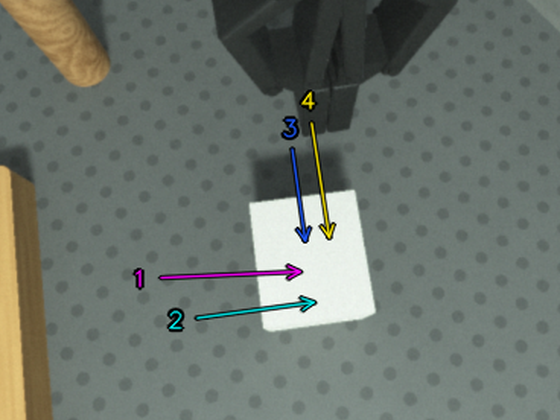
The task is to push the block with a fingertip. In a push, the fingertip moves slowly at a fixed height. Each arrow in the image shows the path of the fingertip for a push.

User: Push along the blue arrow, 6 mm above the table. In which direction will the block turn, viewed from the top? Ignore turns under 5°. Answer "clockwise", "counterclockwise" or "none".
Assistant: none
